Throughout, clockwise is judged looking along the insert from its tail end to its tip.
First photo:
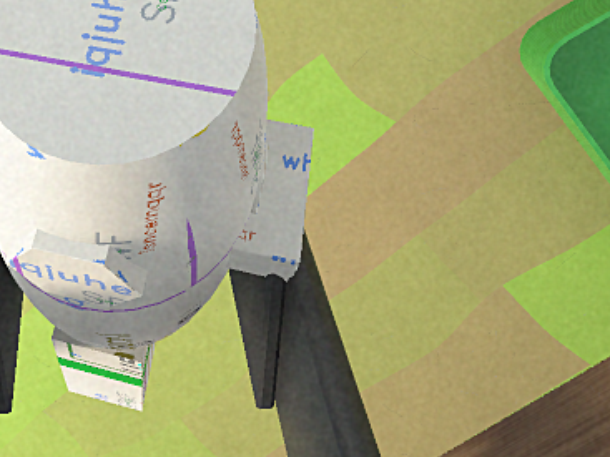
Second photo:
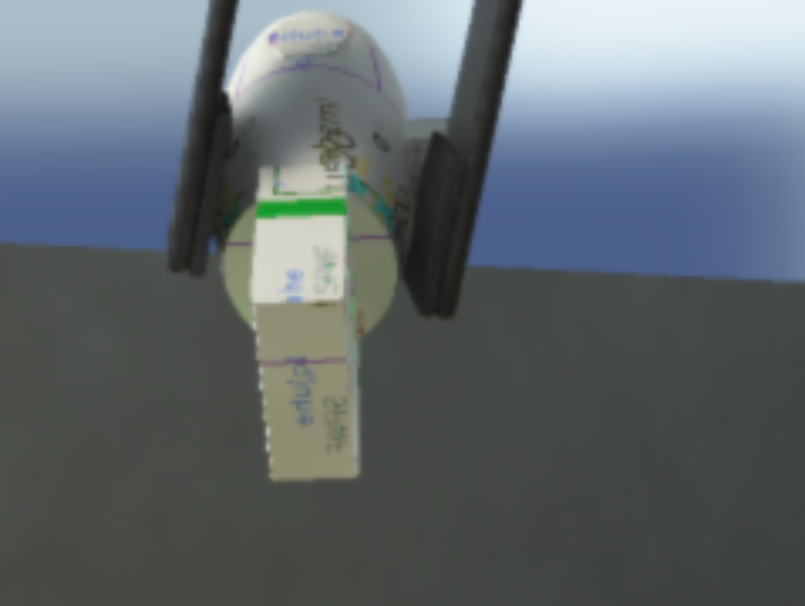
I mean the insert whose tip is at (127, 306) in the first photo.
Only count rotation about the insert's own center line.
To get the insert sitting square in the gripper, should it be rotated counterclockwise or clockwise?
counterclockwise

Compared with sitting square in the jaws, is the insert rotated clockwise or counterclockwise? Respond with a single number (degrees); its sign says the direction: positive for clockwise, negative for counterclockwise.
16
